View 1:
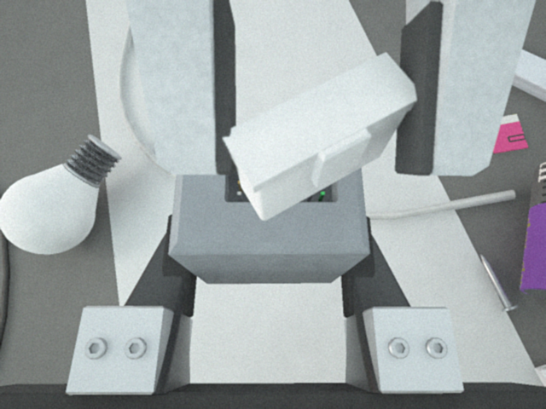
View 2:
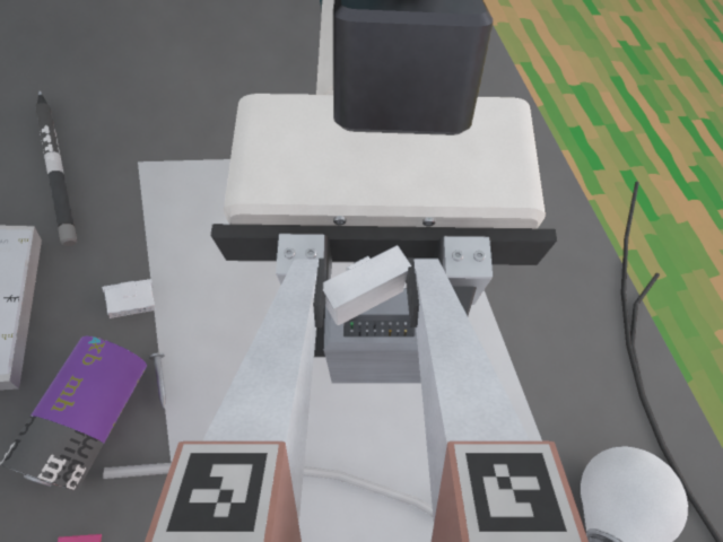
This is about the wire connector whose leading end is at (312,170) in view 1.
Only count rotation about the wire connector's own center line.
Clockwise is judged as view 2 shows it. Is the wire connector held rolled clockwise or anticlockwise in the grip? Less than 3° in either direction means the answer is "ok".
Anticlockwise
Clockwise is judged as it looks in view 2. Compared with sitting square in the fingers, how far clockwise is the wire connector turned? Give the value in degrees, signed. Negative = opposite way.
-29.9
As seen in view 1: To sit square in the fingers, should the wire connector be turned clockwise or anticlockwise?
Clockwise
